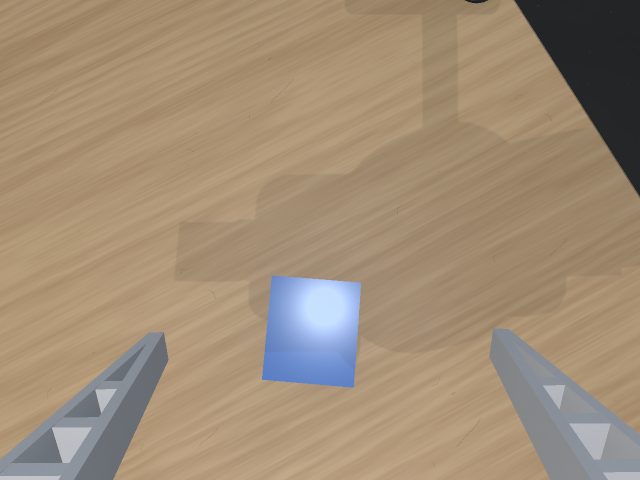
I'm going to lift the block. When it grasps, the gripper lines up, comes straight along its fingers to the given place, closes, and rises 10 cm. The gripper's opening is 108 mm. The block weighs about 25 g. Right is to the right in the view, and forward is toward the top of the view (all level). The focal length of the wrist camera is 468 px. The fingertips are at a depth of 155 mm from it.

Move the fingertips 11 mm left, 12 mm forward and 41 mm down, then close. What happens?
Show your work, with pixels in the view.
Open fingertips: (174, 308) and (429, 305)
Their height above the table: 6 mm
Way in: clear.
The fingers overlap it by 18 mm from their tips.
Width at the pads: 35 mm
Once gripped, the pads press on it head-on.
Weight: about 25 g
Center of mass: (312, 329)
The pads can hold that.
Answer: It's held firmly, and lifts cleanly.

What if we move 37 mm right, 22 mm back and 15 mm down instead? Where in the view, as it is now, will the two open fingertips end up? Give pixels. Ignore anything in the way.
(281, 406) and (584, 403)

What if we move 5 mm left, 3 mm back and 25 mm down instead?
(175, 348) and (456, 345)

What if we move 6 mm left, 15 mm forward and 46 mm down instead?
(189, 301) and (437, 298)

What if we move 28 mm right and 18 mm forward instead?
(249, 291) and (571, 287)

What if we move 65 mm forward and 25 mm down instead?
(193, 175) and (462, 171)

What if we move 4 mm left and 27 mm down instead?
(179, 339) and (457, 337)
